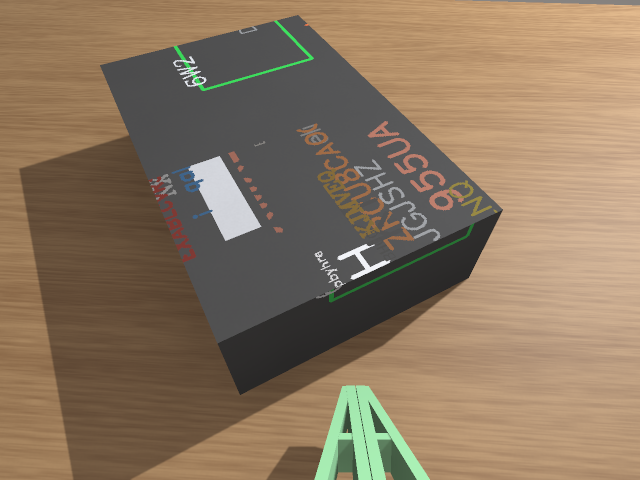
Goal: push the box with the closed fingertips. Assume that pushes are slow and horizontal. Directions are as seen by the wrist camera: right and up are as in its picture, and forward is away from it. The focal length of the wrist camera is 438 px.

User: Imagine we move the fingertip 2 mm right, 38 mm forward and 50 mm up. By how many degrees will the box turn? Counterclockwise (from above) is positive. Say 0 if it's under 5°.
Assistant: 13
